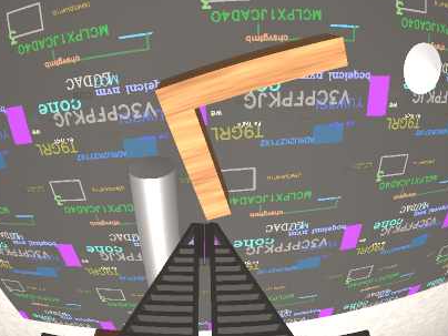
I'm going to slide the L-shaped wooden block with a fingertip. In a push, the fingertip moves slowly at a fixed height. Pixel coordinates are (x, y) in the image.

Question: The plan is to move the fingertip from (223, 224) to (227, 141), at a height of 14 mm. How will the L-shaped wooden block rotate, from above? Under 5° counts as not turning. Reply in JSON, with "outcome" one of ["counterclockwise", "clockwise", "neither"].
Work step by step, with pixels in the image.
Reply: In the image, it goes mostly up.
The center of mass is at (229, 109).
The push's line passes through the center of mass.
Pushing up, through the center of mass, slides it with almost no turn.
Answer: {"outcome": "neither"}
